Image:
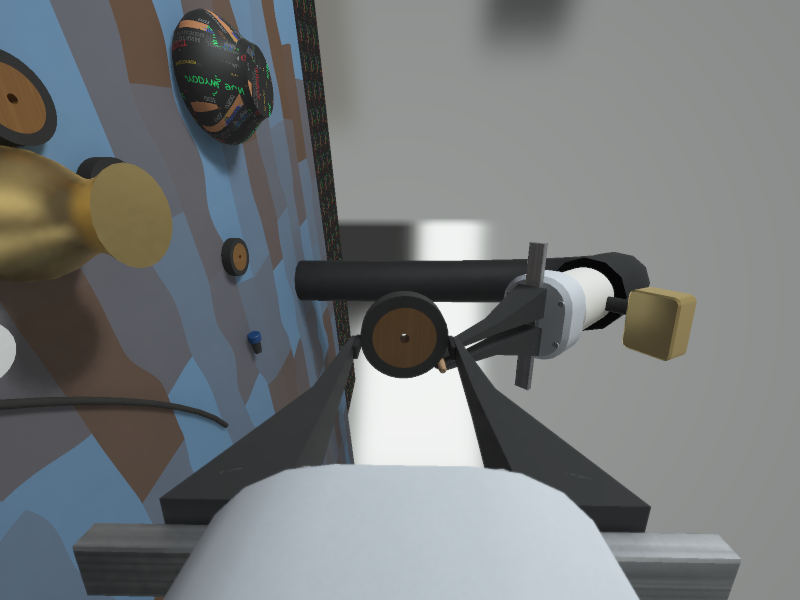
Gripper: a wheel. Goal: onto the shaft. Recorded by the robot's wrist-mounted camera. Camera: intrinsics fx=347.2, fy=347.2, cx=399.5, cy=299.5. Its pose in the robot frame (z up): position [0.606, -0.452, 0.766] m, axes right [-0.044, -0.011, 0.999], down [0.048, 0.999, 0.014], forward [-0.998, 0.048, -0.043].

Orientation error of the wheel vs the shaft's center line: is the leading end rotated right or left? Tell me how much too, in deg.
Left, 2 degrees

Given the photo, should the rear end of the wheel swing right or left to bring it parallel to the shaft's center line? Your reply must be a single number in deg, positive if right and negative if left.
-2

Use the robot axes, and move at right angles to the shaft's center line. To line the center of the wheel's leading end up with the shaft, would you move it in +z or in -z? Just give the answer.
+z

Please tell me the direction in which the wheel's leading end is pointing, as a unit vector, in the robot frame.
[-0.97, -0.22, -0.09]

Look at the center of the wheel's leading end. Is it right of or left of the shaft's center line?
Left

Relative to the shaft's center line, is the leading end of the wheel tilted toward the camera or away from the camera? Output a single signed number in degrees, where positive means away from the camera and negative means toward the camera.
0

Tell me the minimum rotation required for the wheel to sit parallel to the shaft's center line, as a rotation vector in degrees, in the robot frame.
[-1, 2, 0]

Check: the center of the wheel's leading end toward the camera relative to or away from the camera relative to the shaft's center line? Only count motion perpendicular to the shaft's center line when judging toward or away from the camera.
Toward
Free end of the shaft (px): (443, 370)
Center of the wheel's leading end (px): (403, 330)
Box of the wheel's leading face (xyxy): [361, 290, 444, 368]
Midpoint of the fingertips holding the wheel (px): (404, 341)
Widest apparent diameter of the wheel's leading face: 83 px
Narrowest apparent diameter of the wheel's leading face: 78 px
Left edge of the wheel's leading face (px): (362, 338)
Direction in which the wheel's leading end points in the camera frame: [-0.04, -0.27, 0.96]
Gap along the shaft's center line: 4.4 mm
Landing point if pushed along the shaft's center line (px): (403, 328)
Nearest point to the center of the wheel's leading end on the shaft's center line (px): (444, 374)
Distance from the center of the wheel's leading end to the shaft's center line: 34.6 mm
